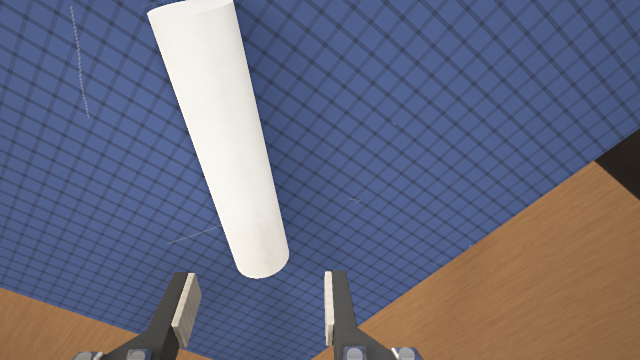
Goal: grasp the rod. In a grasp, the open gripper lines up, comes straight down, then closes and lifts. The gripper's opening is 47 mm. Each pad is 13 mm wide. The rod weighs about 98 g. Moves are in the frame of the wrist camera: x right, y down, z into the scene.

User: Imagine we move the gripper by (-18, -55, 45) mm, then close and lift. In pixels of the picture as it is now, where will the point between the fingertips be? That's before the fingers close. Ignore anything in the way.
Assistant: (241, 148)

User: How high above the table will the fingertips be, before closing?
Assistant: 9 mm

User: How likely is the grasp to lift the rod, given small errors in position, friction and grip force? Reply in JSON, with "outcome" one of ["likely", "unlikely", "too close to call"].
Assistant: {"outcome": "likely"}
